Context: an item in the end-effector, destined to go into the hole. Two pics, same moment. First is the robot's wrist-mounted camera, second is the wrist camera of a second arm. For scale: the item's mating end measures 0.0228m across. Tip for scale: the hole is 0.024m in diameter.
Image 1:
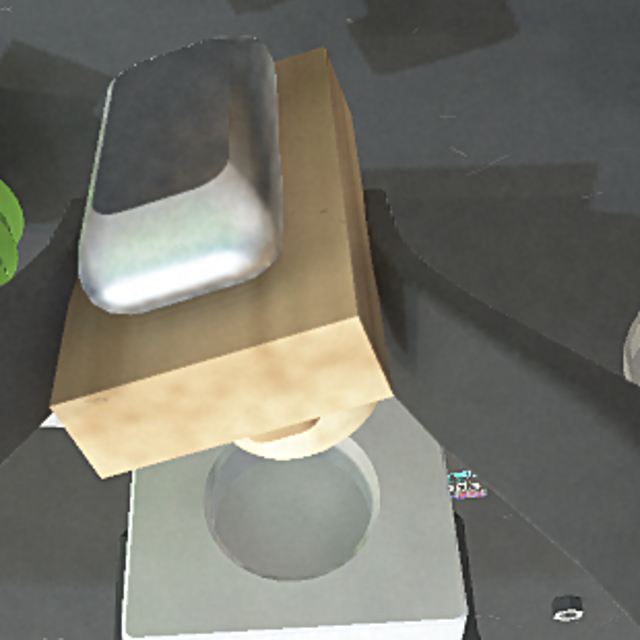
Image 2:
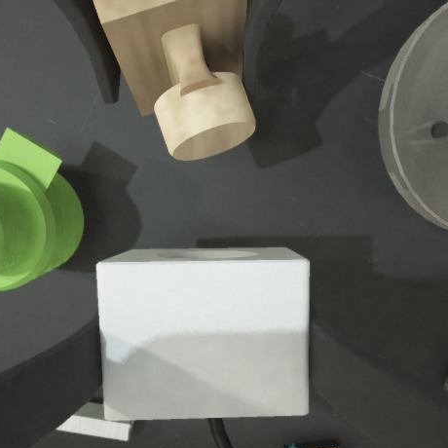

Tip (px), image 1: (305, 389)
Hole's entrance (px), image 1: (291, 495)
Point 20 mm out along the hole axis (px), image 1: (289, 422)
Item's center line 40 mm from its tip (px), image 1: (183, 152)
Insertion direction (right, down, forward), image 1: [-0.01, 0.70, 0.71]
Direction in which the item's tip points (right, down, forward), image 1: [0.32, 0.76, 0.56]
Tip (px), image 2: (214, 142)
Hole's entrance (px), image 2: (207, 254)
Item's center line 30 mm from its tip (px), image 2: (174, 28)
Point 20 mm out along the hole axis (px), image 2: (205, 174)
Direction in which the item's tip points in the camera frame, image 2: [0.33, 0.94, -0.01]
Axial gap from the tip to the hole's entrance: 27.8 mm
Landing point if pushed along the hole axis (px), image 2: (216, 254)
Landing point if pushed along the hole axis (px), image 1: (307, 495)
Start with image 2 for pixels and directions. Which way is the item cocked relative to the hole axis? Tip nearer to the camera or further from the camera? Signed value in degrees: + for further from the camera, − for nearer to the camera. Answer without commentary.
-10
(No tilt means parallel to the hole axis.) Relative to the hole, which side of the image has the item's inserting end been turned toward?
Right
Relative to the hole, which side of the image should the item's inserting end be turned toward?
Left
